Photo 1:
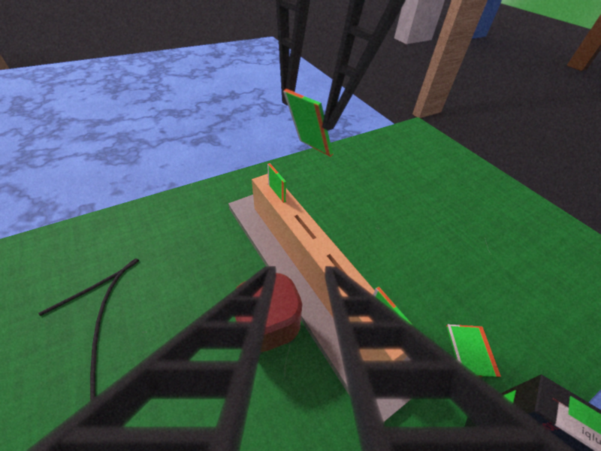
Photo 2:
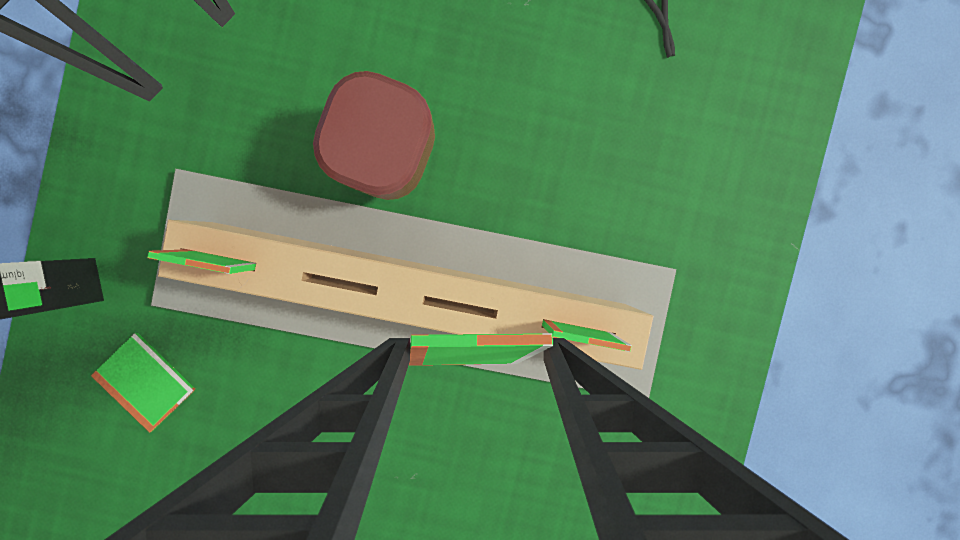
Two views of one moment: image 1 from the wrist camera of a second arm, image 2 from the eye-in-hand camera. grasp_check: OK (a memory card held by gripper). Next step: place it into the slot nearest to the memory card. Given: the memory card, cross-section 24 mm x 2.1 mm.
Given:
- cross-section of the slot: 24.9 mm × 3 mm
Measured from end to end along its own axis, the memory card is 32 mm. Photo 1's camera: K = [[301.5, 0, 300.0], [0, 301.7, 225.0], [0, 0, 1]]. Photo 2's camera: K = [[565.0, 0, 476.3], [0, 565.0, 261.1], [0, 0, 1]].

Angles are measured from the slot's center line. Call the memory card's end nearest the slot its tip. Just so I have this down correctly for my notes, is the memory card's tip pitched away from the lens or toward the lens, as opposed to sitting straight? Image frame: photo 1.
Away

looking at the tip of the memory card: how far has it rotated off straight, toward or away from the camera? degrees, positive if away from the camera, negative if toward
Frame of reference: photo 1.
+10.0°

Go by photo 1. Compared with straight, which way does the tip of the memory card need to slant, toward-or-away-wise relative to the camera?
Toward the camera

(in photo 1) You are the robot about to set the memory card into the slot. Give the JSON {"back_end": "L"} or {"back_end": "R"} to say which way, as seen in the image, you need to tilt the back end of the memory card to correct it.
{"back_end": "R"}

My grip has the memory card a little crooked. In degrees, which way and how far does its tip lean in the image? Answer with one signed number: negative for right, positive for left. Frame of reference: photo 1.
-16.4°

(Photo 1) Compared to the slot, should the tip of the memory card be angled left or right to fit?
Left.

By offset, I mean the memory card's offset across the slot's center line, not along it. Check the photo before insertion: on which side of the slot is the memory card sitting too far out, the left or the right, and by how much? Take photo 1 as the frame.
The right, 2.1 mm

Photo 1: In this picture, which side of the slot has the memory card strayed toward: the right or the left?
It has strayed toward the right.

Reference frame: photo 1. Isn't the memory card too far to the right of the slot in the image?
Yes

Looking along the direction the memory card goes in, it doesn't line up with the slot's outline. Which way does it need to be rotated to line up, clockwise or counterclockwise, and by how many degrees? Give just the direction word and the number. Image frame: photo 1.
clockwise 11.5

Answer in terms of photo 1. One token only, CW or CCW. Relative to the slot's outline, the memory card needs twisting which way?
CW

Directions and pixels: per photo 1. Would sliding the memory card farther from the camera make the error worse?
Yes
